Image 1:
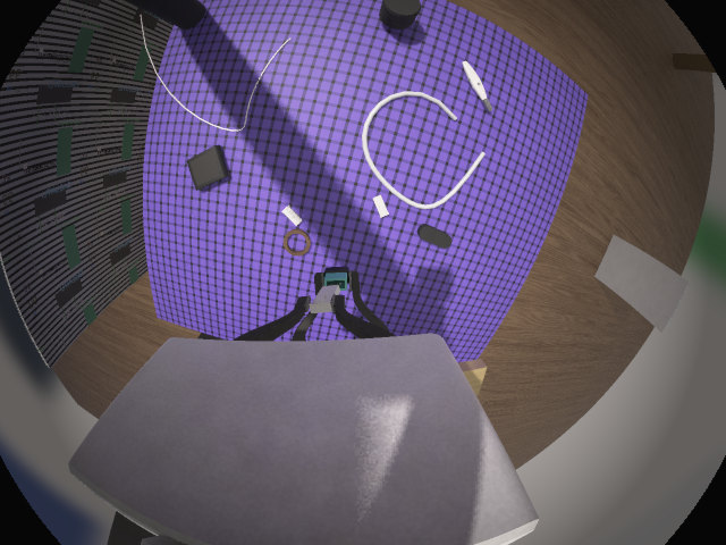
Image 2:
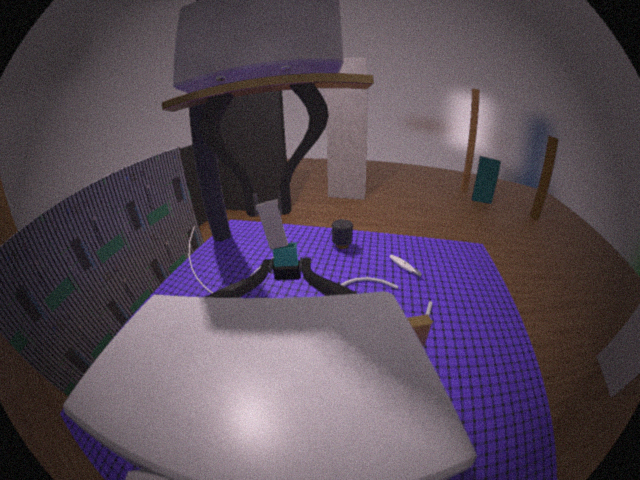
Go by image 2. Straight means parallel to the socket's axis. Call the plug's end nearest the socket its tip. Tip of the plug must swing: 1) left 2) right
1
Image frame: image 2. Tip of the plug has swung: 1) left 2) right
2
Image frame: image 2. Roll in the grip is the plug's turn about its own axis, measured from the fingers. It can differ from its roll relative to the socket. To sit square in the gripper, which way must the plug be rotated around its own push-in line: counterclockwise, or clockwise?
It must be rotated clockwise, by 8 degrees.
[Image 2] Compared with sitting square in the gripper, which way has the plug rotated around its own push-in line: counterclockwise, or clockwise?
It has rotated counterclockwise, by 8 degrees.
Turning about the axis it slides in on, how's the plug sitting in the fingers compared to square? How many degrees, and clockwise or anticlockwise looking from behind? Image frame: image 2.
8 degrees anticlockwise
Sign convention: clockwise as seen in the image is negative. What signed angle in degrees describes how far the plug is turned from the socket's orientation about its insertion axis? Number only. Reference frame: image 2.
8
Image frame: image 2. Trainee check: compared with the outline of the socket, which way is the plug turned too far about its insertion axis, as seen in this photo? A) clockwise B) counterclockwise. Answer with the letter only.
B
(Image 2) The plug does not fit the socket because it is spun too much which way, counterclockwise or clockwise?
counterclockwise
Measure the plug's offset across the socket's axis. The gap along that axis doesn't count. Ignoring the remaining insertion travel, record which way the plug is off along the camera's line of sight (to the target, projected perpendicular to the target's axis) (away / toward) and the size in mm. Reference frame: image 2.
Toward, 2.1 mm
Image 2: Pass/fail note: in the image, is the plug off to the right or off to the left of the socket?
Off to the left
